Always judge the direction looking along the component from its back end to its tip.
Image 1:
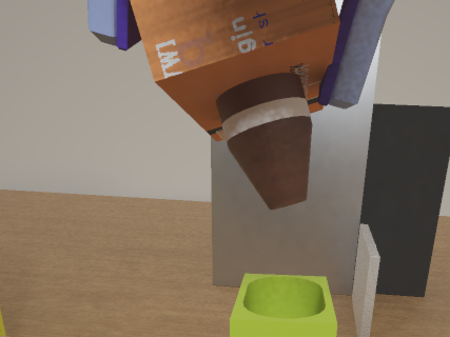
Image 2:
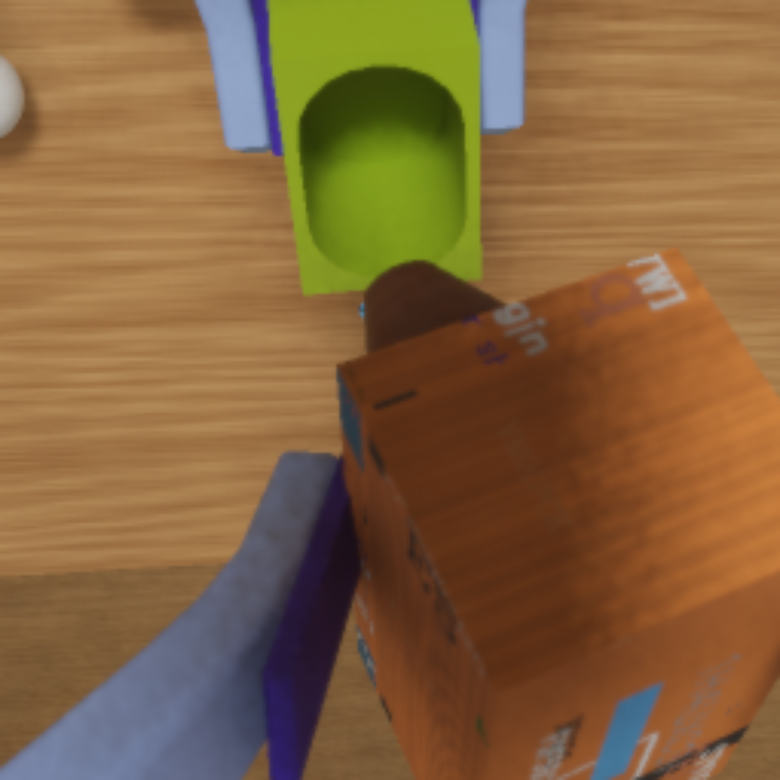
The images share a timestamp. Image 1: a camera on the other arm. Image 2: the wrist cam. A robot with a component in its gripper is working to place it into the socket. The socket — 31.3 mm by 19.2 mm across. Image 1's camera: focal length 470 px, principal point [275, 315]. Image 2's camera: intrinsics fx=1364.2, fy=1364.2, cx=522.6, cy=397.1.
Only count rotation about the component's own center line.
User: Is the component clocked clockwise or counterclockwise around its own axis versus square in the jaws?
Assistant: Clockwise

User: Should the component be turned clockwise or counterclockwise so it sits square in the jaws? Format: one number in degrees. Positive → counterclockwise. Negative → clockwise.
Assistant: +5
